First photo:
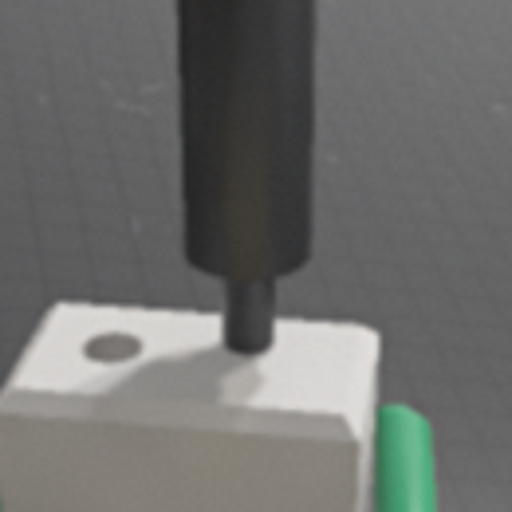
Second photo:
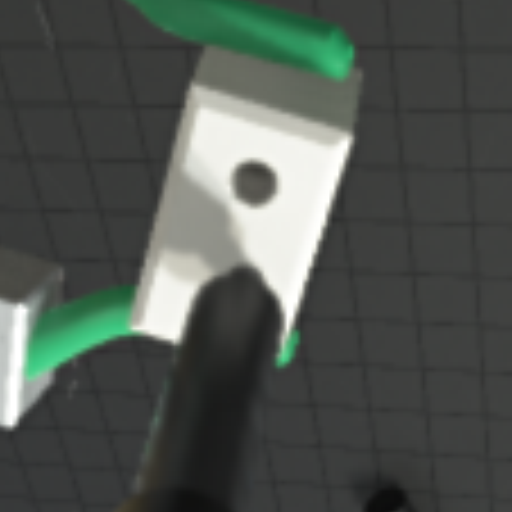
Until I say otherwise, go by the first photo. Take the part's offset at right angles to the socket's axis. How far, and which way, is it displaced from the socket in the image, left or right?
11 mm right
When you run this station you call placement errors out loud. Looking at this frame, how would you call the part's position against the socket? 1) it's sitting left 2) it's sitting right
2
